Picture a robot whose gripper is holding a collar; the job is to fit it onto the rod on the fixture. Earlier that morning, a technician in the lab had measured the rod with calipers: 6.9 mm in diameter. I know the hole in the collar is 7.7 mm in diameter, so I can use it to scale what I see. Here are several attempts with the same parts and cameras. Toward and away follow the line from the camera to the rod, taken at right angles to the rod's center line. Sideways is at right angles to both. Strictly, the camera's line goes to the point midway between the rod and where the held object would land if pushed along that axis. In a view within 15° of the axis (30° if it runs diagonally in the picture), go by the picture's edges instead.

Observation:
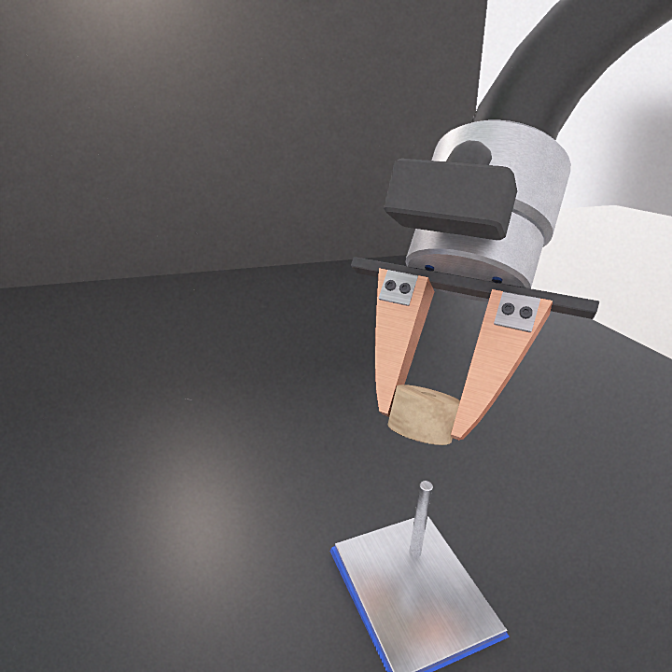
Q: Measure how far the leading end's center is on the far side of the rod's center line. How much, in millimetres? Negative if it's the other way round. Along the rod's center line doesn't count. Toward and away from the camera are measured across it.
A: 5.4

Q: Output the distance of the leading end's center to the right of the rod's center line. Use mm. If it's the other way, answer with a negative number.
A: -7.5
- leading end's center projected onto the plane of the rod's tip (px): [413, 474]

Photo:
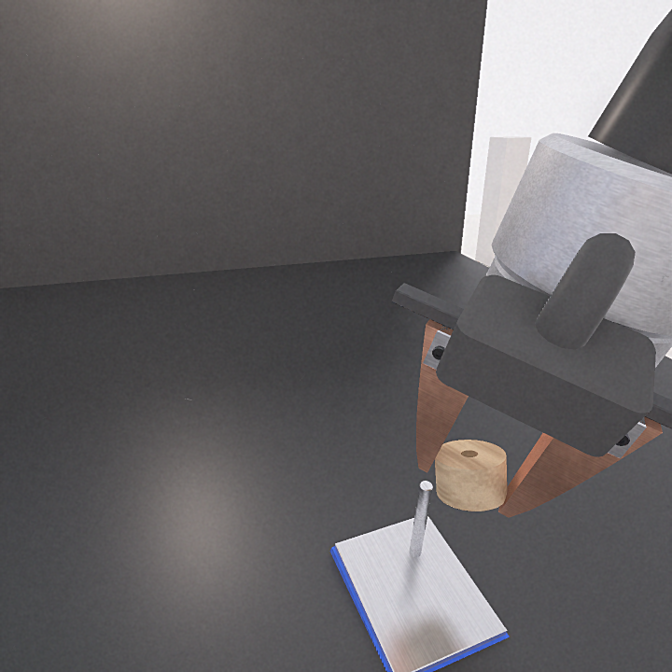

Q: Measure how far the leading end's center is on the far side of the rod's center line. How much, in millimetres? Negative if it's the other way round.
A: -8.7

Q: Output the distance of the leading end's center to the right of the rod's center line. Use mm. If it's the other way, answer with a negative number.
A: 21.6
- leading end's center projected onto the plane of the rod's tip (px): [467, 510]

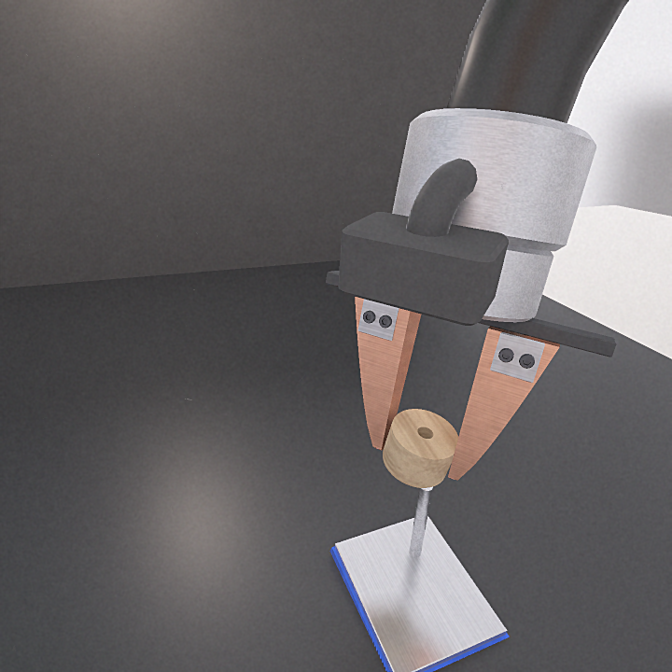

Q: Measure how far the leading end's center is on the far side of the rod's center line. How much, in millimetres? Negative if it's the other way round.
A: -4.4

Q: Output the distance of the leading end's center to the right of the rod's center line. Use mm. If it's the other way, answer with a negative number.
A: -7.7
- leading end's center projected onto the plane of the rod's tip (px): [410, 488]

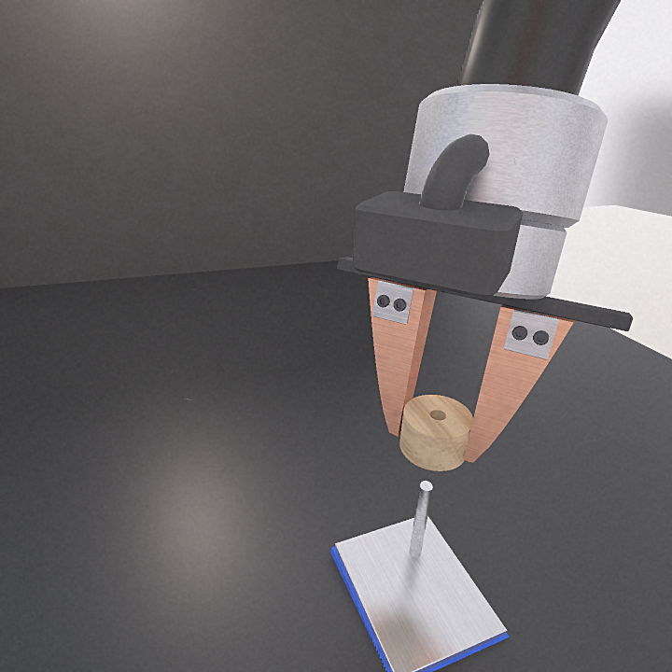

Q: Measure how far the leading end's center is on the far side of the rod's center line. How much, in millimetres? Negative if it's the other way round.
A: 0.0

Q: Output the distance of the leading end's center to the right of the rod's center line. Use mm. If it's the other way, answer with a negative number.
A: 0.0
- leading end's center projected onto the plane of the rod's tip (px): [426, 485]

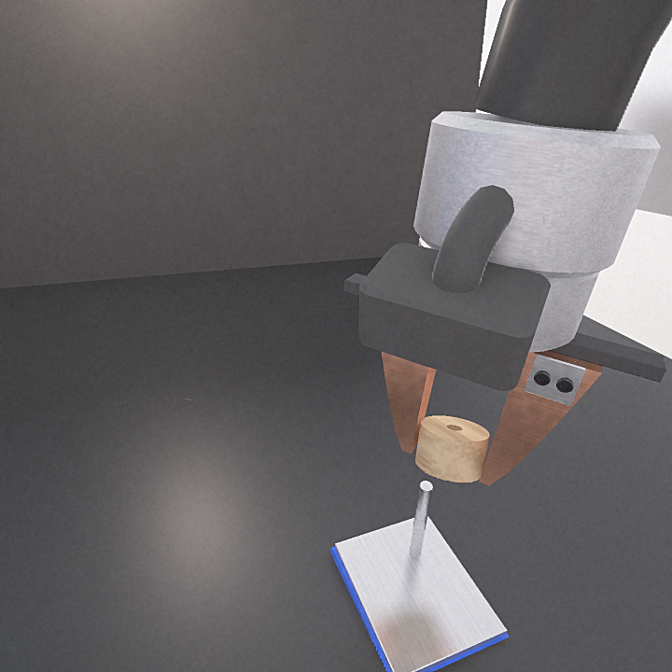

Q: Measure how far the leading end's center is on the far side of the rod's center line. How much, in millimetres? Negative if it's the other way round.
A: -2.9

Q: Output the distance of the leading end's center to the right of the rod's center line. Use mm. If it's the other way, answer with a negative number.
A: 8.9
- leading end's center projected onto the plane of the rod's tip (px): [443, 493]
